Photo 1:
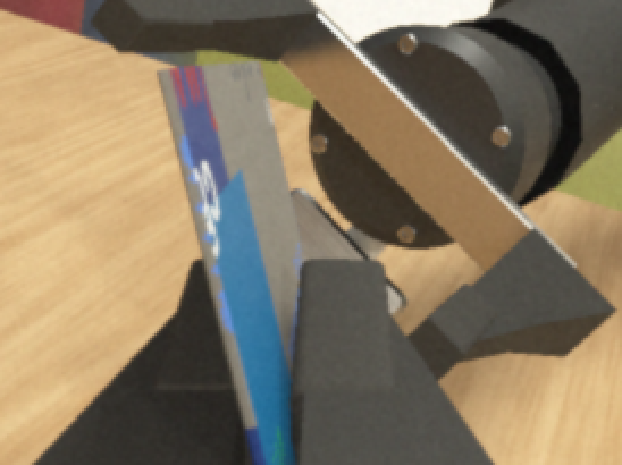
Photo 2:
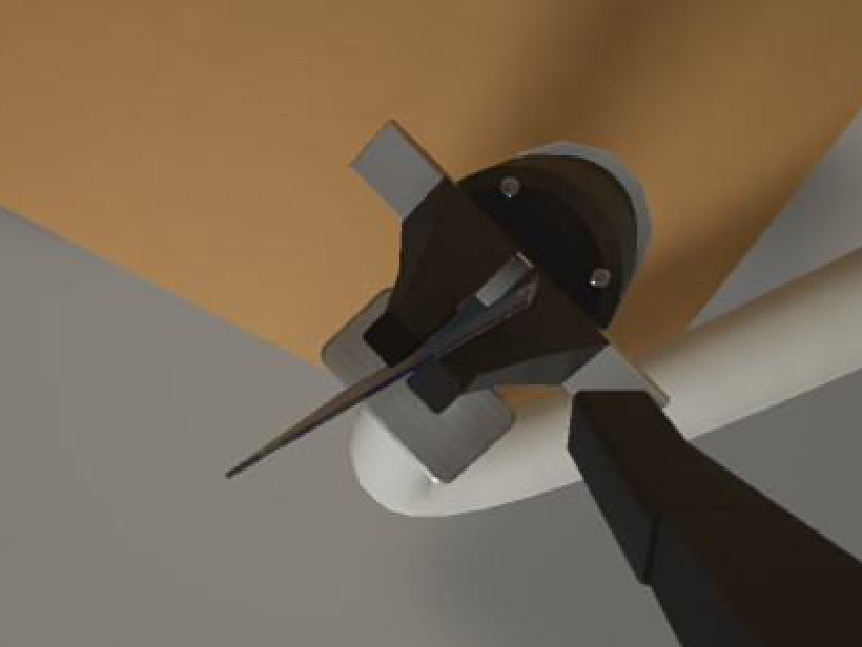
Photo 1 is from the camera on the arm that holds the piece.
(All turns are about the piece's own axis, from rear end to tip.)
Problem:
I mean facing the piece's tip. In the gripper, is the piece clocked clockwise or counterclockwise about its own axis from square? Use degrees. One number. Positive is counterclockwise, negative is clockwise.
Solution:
-13
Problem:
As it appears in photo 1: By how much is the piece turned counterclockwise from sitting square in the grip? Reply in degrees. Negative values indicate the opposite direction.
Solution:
13
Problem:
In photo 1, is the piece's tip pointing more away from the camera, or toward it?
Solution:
away
